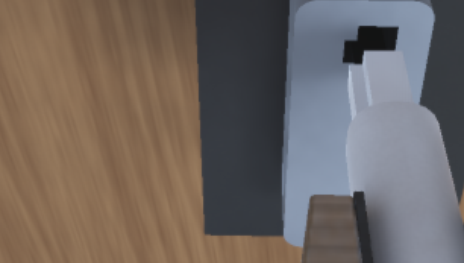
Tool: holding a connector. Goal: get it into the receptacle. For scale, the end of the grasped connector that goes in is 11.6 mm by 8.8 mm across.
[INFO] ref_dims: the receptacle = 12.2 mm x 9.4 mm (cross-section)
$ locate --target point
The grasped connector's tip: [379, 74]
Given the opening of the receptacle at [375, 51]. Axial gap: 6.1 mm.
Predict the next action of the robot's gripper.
It's lined up and straight, so slide it straight in.

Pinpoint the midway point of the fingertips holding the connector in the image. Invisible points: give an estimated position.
[409, 232]

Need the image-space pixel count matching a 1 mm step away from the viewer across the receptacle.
4.1

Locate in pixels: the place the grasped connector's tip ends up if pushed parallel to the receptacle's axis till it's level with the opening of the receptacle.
[375, 51]
